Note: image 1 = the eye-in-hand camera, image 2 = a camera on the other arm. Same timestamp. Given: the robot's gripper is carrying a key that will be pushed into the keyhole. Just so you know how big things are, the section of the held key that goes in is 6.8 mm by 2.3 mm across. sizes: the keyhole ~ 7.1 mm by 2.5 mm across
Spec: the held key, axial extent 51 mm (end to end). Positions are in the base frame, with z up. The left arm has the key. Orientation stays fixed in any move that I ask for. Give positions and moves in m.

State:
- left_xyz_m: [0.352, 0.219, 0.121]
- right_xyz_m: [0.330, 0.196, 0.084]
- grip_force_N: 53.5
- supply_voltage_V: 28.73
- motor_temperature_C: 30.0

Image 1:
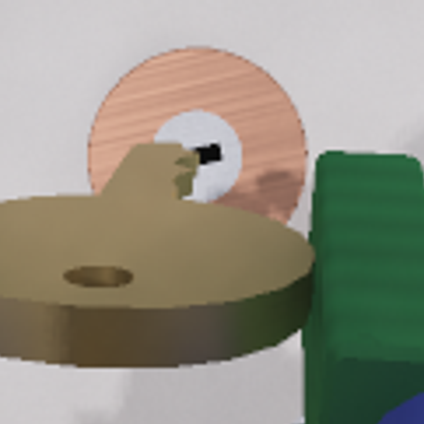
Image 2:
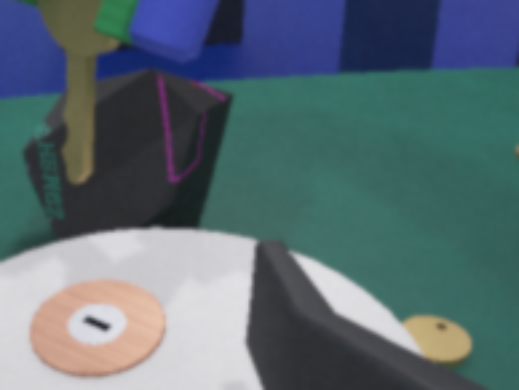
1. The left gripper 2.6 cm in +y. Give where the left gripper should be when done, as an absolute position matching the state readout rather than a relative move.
[0.352, 0.245, 0.121]

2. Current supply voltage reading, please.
28.73 V
